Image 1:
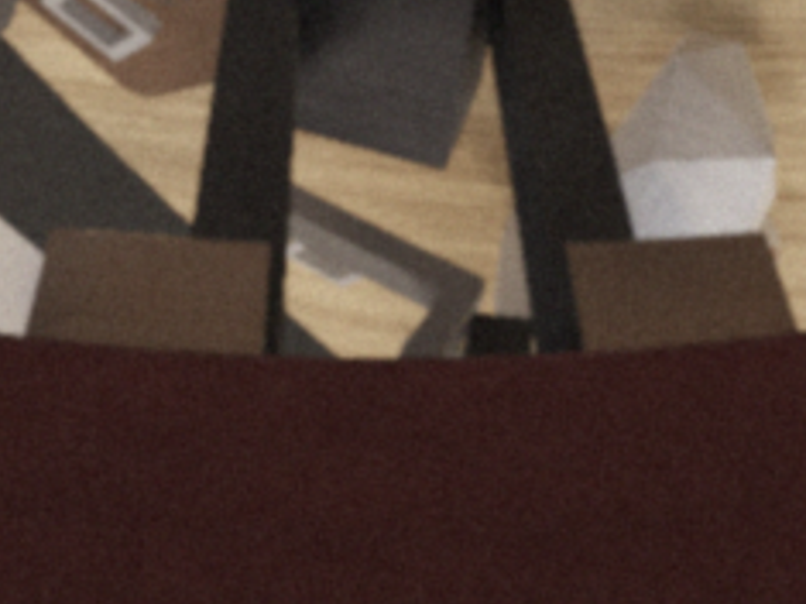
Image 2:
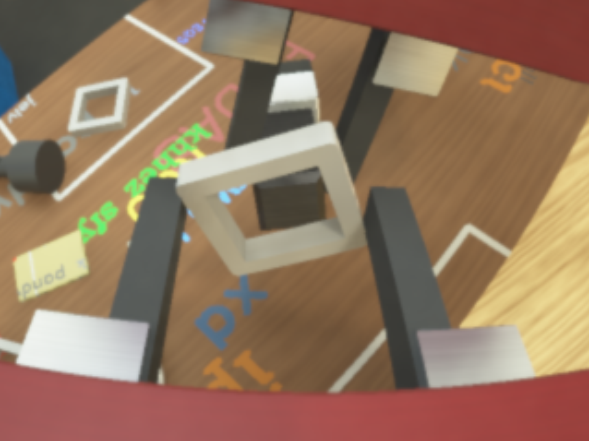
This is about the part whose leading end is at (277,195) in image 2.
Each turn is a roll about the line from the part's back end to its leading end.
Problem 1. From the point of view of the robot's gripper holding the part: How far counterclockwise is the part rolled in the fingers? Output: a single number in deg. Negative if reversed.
23
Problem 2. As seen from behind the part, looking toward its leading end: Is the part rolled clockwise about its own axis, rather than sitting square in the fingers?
no
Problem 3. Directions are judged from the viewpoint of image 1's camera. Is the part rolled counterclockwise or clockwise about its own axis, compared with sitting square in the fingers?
clockwise
